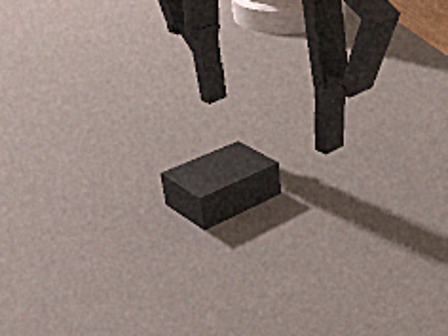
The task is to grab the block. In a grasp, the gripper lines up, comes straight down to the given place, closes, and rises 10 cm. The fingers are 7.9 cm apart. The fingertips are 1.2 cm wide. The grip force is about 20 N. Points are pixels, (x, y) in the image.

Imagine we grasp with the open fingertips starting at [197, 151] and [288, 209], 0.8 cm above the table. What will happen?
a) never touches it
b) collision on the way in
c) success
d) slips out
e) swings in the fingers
c
